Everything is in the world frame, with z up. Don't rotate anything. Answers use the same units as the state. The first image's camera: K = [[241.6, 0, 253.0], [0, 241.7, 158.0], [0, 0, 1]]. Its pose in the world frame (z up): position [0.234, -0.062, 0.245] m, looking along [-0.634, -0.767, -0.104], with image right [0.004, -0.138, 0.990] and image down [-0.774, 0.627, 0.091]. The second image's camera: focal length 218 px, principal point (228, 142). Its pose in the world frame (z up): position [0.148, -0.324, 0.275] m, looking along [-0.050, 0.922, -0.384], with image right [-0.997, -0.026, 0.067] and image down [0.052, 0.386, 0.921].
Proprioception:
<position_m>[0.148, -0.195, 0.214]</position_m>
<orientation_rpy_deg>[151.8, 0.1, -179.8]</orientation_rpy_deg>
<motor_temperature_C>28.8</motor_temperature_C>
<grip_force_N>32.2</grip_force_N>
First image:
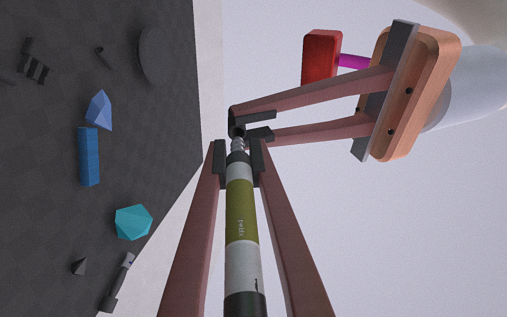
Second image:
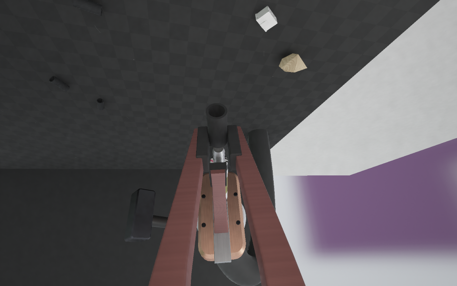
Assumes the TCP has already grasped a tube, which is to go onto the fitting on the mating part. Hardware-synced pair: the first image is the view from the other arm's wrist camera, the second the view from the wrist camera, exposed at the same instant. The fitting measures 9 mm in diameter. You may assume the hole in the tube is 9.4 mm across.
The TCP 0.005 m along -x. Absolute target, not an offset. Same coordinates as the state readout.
[0.143, -0.195, 0.214]
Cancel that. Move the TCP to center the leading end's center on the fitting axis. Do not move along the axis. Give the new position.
[0.148, -0.195, 0.214]
